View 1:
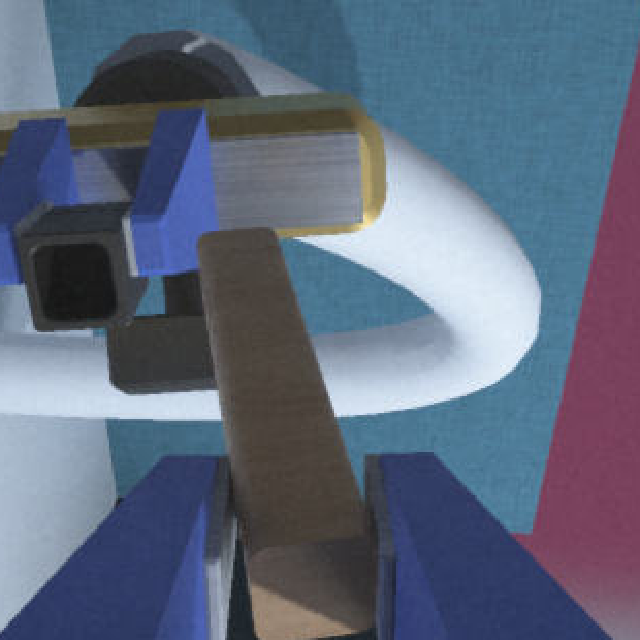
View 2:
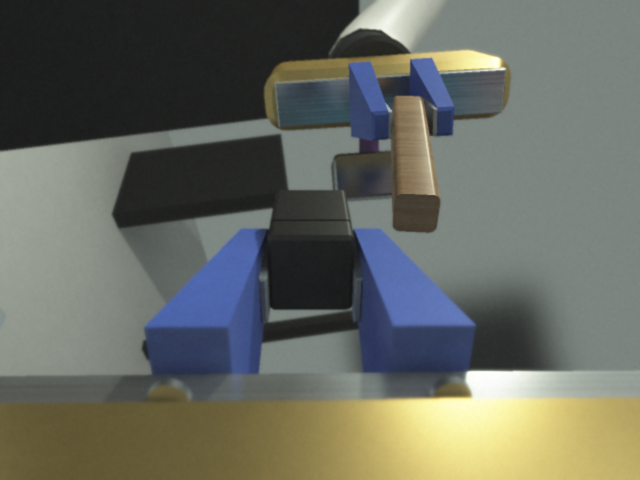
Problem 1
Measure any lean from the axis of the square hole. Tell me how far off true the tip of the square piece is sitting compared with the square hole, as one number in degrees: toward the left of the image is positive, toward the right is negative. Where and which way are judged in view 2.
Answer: 10°

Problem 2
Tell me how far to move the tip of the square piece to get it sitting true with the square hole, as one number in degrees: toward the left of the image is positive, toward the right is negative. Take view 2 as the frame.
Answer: -10°

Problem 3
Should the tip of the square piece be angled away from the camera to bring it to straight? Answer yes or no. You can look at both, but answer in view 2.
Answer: no

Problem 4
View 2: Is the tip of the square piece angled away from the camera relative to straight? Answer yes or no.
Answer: yes

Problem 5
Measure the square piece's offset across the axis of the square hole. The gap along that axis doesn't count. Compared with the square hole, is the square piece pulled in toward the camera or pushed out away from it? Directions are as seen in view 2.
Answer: Pushed out

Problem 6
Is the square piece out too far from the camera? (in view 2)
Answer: Yes

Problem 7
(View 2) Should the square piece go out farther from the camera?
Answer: No

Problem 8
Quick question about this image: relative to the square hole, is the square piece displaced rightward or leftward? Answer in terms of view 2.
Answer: It's displaced rightward.

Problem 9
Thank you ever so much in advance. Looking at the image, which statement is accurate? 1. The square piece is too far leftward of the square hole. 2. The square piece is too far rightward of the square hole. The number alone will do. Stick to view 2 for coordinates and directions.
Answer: 2
